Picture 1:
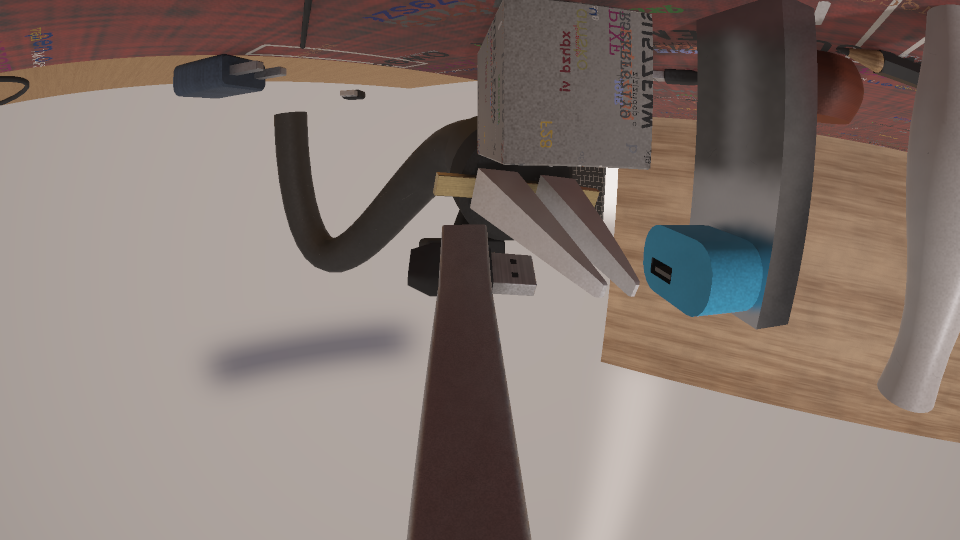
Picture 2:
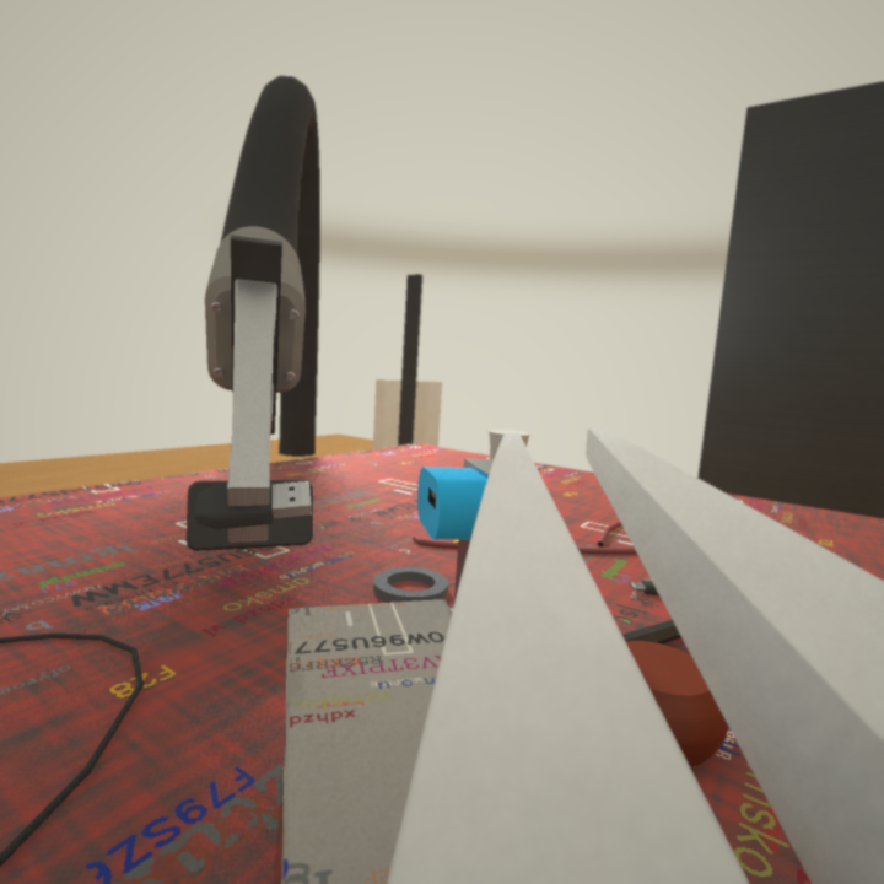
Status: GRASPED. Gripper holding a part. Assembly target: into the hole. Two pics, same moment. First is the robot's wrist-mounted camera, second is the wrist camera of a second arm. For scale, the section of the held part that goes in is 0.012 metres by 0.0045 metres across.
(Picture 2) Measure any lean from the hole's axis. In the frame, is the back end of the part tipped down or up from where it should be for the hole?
down
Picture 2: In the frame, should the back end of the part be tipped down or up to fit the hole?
up
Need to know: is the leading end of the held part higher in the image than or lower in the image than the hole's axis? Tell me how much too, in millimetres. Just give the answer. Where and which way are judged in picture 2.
Lower, 0.1 mm
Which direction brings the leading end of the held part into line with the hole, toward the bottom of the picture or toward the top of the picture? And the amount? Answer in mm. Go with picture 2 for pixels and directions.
Up, 0.1 mm
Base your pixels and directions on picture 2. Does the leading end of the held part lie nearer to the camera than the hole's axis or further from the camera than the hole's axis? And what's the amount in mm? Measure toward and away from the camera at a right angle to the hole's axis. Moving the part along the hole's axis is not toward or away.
Nearer, 0.1 mm
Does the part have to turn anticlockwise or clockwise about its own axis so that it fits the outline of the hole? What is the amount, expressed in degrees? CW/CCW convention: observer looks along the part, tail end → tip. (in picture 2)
Anticlockwise, 26.7°
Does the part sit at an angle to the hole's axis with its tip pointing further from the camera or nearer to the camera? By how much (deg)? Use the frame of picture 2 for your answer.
Further, 1.0°
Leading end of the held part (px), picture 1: (532, 275)
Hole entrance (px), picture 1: (660, 270)
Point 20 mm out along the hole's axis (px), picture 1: (602, 272)
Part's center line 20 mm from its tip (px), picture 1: (461, 270)
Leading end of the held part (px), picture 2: (310, 497)
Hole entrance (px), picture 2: (432, 498)
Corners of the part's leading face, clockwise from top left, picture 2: (308, 480), (311, 504), (311, 515), (309, 491)
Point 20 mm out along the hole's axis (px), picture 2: (374, 497)
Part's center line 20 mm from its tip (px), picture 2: (245, 503)
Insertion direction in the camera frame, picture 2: [0.97, 0.03, 0.24]
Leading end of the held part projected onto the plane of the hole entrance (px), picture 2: (432, 498)
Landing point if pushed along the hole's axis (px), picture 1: (660, 270)
